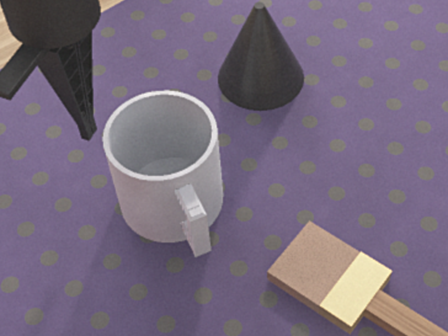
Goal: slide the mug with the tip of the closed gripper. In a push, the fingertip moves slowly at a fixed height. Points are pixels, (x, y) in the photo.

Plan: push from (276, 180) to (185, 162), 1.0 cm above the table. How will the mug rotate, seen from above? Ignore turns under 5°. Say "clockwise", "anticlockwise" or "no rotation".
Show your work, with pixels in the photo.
In the photo, it goes mostly left.
The center of mass is at (170, 178). Projected to the push's height, it's at (173, 197).
The push's line passes above the center of mass.
Pushing left, above the center of mass, turns it counterclockwise.
Answer: anticlockwise
